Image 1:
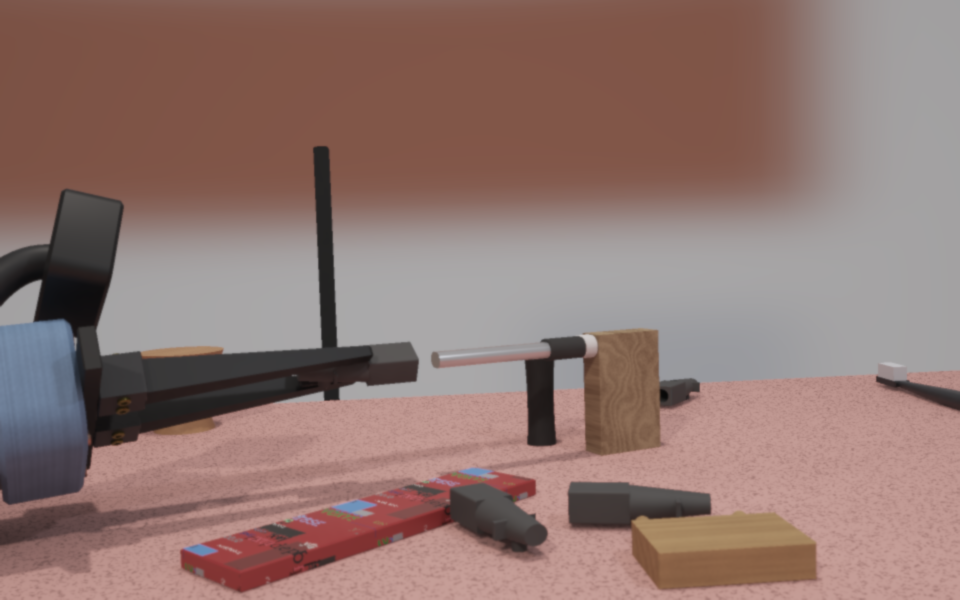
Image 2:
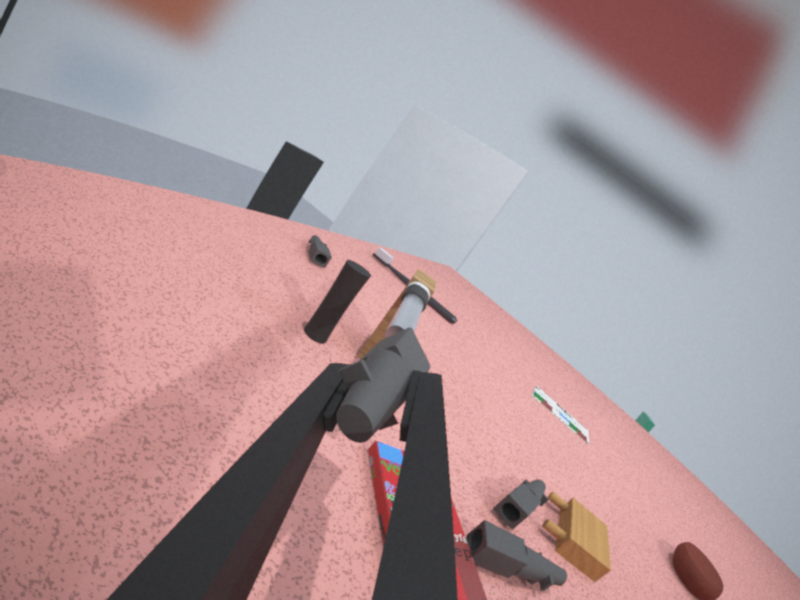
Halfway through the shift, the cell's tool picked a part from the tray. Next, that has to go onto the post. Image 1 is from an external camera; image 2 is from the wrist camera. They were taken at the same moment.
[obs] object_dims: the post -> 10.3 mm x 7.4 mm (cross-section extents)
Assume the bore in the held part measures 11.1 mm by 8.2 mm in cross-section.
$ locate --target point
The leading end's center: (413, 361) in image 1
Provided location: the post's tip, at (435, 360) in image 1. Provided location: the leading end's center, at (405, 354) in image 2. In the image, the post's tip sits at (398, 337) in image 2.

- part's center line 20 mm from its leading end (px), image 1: (369, 365)
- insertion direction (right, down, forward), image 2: [0.11, -0.22, 0.97]
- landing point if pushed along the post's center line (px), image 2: (409, 342)
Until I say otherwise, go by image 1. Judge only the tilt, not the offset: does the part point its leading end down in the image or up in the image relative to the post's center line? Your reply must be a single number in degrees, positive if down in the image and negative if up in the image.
0
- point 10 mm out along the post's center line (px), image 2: (394, 346)
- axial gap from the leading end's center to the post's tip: 12.3 mm
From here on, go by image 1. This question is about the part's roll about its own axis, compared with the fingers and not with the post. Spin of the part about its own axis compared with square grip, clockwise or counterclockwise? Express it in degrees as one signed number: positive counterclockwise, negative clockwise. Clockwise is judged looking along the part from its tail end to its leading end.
31
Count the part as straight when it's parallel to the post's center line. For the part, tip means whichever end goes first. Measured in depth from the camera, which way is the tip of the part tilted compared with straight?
Toward the camera
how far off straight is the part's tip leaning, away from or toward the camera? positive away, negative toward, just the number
-6°
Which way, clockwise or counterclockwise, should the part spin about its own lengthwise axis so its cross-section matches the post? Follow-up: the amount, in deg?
28° counterclockwise
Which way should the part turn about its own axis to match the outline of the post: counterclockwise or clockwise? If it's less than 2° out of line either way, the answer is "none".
counterclockwise
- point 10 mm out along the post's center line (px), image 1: (415, 361)
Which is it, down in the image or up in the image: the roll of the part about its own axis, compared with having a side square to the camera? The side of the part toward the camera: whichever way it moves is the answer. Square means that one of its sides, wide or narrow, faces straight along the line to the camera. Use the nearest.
down
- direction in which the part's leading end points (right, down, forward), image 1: [0.94, -0.06, 0.34]
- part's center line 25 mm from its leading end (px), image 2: (385, 380)
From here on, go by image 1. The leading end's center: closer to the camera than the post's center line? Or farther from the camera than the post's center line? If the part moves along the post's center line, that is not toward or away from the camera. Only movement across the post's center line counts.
closer
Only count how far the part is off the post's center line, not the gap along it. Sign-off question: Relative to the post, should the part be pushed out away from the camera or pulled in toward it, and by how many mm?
Out away from the camera, 4.1 mm
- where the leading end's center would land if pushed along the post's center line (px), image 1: (439, 359)
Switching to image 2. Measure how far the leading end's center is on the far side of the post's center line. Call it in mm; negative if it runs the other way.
0.3
